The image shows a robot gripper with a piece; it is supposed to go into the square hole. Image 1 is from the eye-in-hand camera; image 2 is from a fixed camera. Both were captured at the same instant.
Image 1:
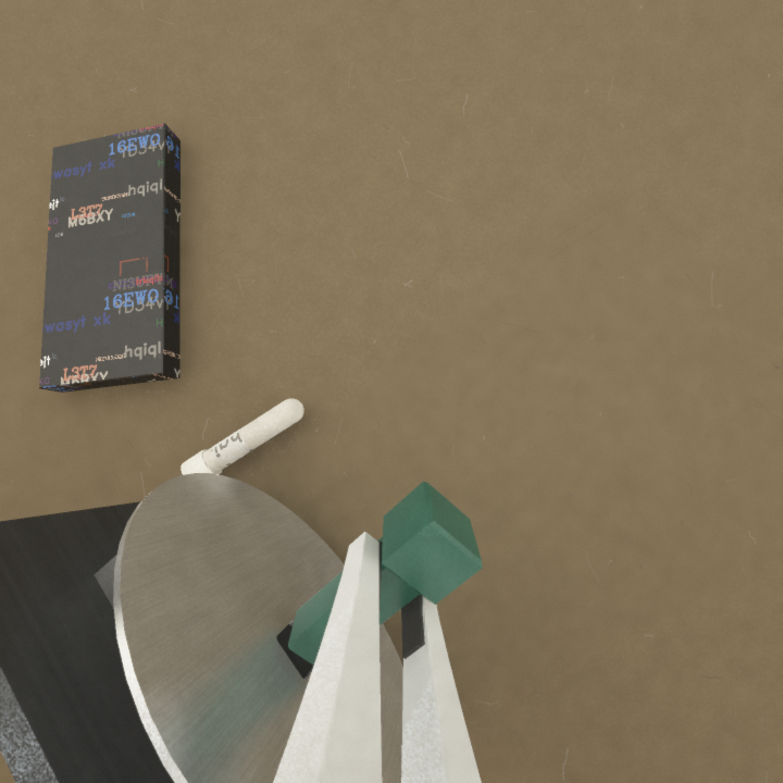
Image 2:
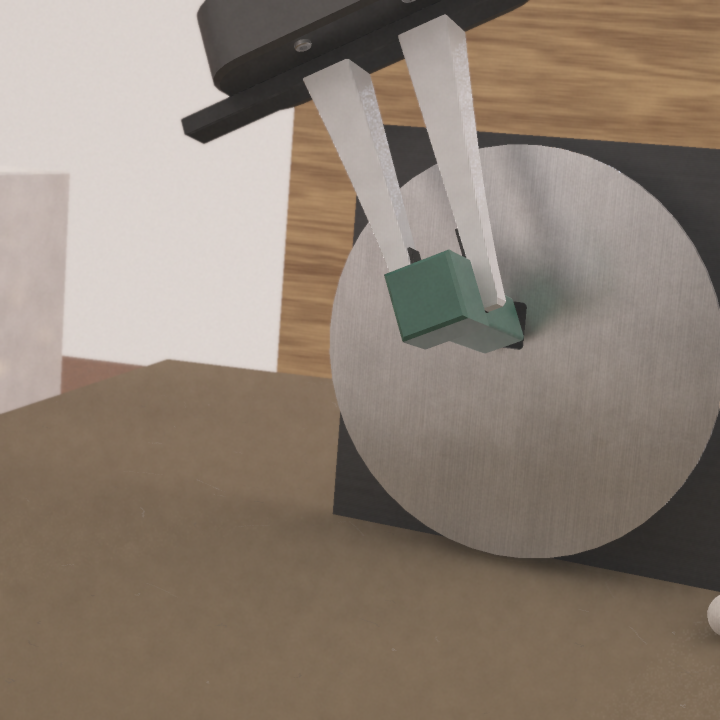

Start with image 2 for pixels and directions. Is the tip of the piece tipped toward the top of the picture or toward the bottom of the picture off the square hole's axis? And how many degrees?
12° down
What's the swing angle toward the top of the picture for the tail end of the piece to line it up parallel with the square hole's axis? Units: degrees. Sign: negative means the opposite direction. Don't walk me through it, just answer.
-12
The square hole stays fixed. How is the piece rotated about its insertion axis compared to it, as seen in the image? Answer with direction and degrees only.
counterclockwise 27 degrees
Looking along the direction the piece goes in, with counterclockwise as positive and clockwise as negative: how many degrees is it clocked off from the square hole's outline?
27°
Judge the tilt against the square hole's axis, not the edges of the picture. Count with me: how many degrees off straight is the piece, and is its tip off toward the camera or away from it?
4 degrees, away from the camera.
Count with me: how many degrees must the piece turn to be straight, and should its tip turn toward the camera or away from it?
4 degrees, toward the camera.
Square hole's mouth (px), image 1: (299, 648)
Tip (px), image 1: (310, 638)
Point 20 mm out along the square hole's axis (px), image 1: (349, 604)
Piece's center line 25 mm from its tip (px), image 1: (367, 591)
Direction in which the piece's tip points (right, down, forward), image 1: [-0.70, 0.68, 0.24]
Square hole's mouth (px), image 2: (502, 323)
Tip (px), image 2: (497, 325)
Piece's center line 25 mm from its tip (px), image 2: (468, 313)
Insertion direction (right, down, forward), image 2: [0.44, -0.11, 0.89]
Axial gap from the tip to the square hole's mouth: 4.3 mm
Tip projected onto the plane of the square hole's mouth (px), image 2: (502, 324)
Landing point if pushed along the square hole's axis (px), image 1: (299, 648)
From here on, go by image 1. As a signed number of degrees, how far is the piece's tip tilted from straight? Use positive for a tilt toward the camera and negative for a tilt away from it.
-13°
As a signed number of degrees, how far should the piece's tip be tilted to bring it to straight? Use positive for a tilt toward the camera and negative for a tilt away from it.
+13°
